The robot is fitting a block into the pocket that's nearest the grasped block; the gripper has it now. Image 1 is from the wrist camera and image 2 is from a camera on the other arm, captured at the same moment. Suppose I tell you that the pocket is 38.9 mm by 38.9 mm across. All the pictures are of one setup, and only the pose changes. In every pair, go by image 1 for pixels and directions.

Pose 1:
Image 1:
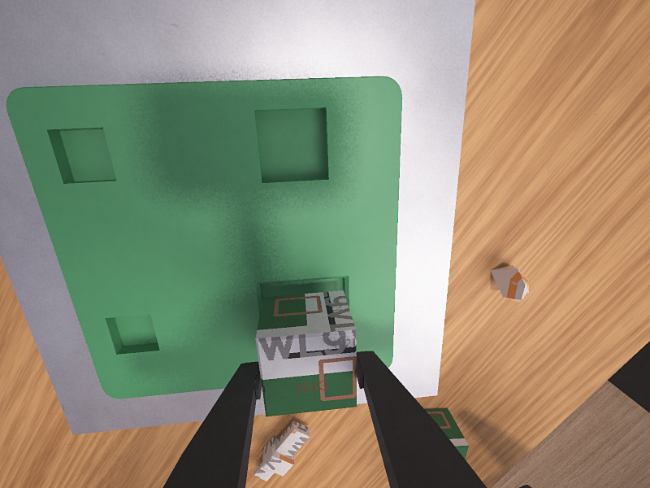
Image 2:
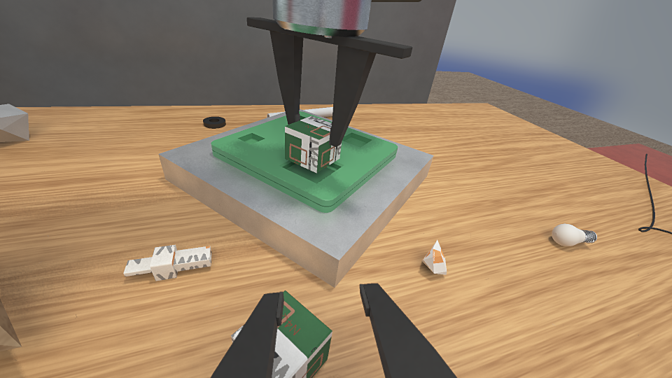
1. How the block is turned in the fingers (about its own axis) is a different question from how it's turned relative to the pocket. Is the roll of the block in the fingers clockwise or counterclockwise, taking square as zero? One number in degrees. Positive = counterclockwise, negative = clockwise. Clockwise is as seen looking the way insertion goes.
0.0
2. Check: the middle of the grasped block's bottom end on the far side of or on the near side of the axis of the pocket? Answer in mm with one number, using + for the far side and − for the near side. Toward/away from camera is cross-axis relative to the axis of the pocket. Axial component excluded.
0
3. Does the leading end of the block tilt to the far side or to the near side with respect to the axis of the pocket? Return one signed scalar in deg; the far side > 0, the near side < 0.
0.0
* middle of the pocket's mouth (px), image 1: x=305, y=319
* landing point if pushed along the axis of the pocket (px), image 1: x=305, y=319

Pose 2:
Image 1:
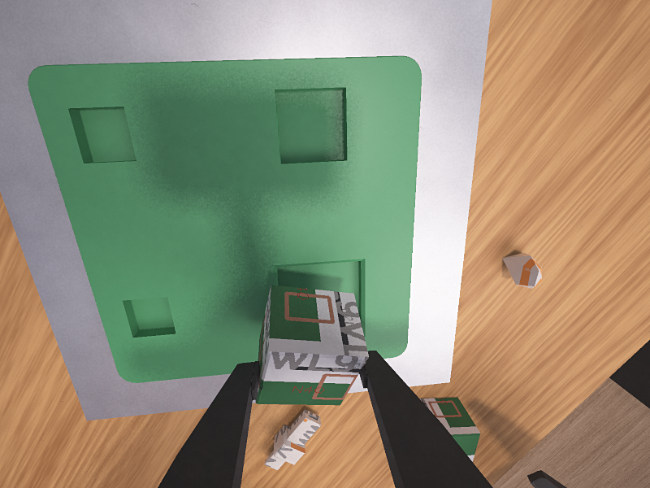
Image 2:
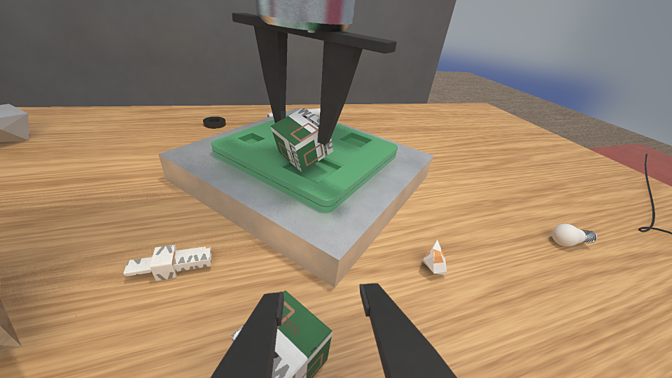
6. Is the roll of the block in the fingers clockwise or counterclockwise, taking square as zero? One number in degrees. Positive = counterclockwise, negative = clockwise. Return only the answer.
-15.0
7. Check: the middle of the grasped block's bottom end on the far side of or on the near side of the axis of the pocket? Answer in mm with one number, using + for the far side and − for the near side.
-1
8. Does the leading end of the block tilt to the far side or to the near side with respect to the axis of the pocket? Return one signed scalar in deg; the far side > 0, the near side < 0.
-19.9
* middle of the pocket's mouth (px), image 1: x=321, y=303
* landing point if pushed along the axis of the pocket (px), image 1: x=303, y=304

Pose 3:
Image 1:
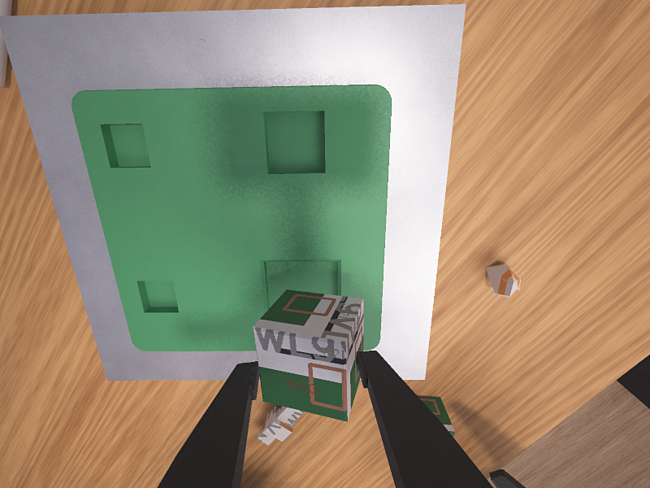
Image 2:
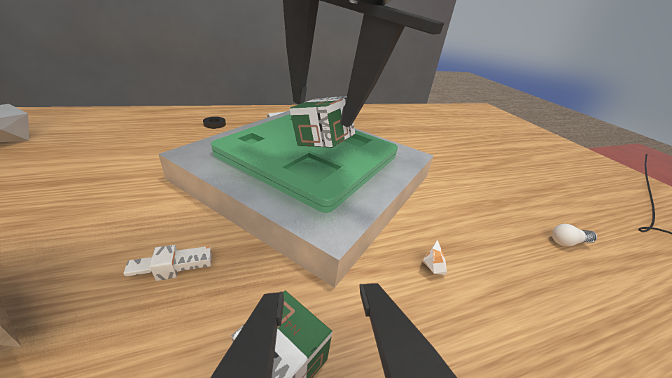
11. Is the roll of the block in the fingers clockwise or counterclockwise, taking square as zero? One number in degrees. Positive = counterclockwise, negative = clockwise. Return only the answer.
0.0
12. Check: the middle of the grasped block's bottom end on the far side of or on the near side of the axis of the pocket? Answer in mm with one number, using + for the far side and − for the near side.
-1
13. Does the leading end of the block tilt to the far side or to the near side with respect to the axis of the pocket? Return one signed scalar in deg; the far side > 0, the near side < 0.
-2.5
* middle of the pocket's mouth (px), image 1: x=302, y=296
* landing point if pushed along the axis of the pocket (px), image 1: x=326, y=296

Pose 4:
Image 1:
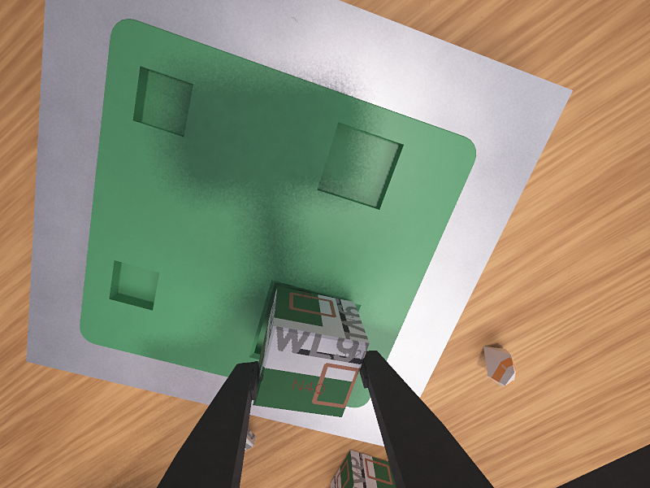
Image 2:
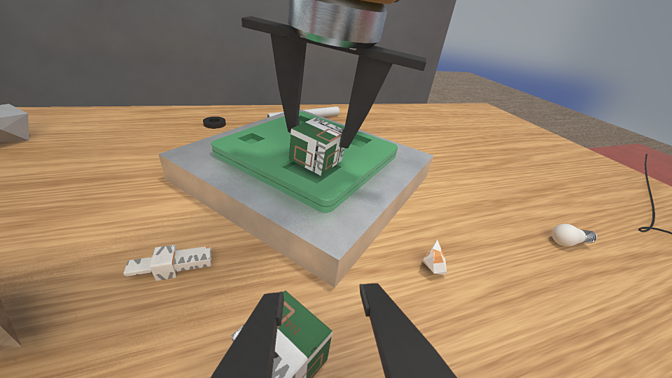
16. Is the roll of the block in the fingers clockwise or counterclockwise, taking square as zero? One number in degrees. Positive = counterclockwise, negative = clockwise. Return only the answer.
-17.9
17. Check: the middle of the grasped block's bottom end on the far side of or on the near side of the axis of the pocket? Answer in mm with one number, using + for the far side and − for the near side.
-5
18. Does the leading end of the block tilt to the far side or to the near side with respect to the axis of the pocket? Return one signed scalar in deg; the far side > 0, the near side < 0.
-1.4
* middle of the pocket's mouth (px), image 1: x=303, y=331
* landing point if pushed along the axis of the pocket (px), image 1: x=306, y=323

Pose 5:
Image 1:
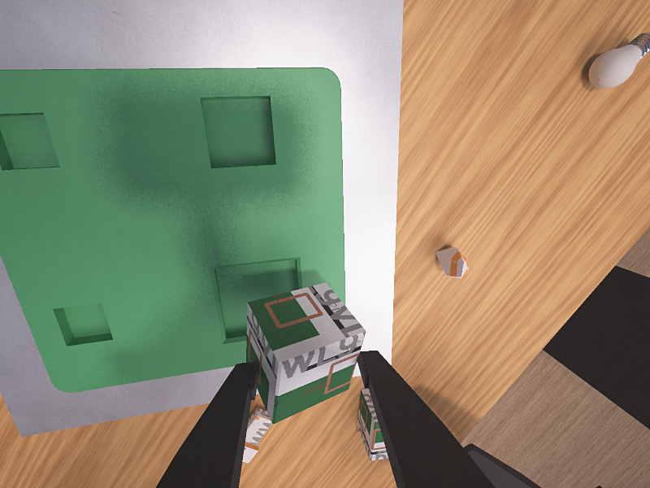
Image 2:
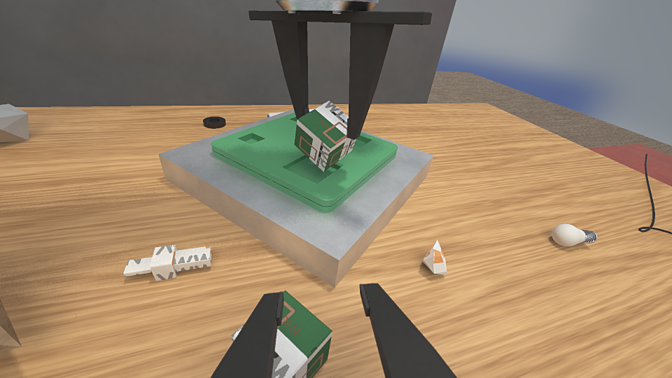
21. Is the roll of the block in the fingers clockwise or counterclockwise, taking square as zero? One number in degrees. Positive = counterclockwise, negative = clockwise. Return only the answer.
-10.3
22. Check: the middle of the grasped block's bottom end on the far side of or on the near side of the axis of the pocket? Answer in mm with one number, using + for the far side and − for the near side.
0
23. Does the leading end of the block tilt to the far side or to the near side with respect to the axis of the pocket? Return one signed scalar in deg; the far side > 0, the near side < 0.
-16.9
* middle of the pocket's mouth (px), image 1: x=260, y=301
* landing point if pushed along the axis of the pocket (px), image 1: x=281, y=298

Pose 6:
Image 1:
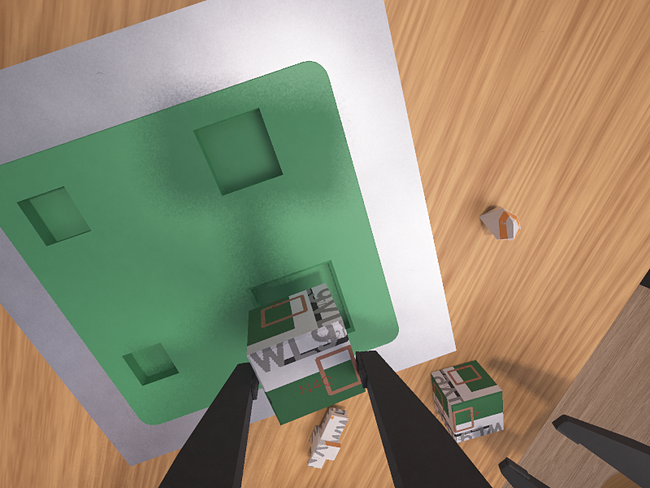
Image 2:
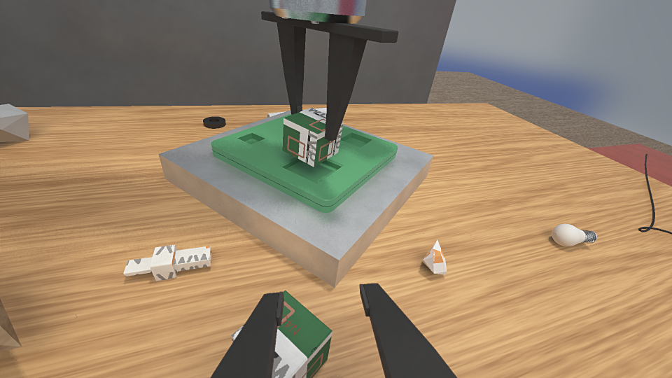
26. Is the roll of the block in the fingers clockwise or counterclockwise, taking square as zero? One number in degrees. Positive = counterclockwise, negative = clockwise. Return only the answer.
14.3
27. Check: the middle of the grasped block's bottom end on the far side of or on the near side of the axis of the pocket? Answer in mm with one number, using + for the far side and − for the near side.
1
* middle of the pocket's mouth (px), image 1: x=303, y=311
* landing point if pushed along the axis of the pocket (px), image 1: x=298, y=313
